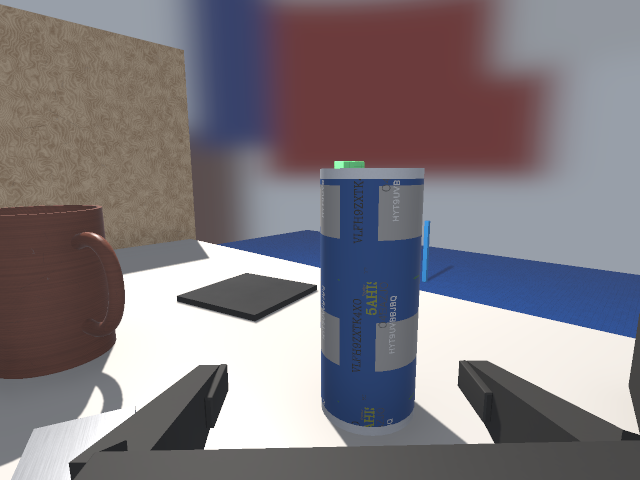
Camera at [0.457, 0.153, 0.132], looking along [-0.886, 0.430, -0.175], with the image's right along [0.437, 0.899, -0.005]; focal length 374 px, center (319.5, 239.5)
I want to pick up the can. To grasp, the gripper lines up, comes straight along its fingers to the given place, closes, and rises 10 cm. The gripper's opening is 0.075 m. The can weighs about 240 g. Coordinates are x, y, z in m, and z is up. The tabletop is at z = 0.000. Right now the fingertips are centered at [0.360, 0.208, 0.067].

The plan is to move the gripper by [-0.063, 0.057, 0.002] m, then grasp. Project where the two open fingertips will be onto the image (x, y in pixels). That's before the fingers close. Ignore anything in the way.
[308, 291] and [446, 290]

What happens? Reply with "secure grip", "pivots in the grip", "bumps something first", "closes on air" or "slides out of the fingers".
secure grip

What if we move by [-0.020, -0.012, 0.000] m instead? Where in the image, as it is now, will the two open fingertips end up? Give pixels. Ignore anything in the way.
[181, 358] and [390, 355]
